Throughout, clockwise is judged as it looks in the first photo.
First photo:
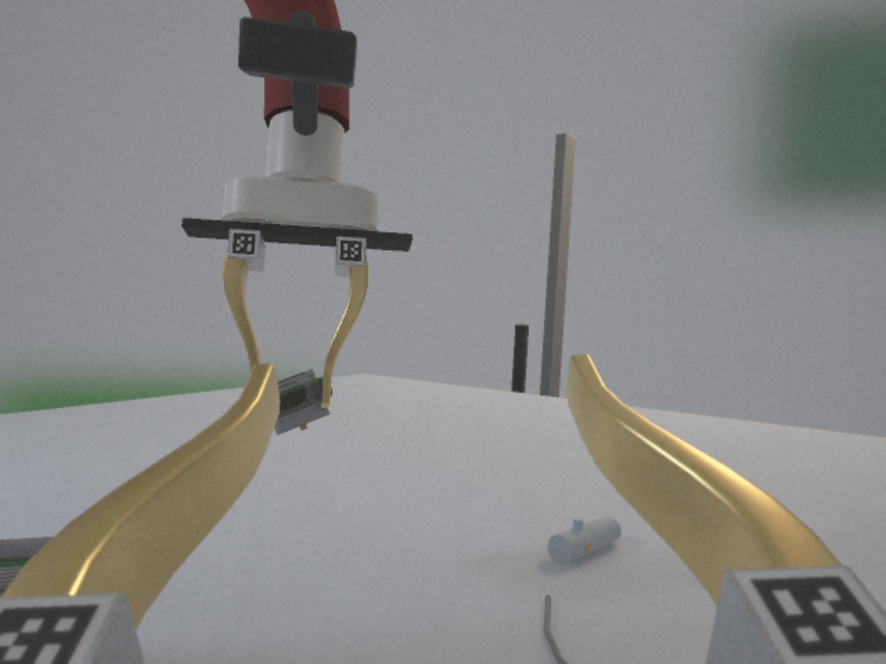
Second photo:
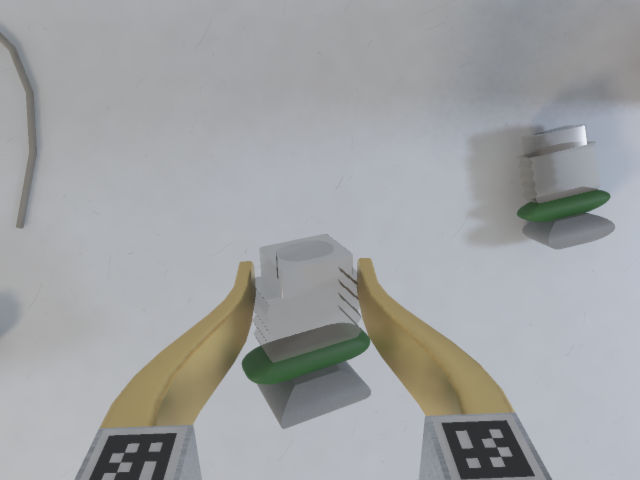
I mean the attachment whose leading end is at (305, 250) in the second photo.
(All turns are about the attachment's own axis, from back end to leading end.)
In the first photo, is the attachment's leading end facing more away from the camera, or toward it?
toward
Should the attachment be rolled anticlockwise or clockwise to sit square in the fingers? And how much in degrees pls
clockwise, 24°
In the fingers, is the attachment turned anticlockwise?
yes
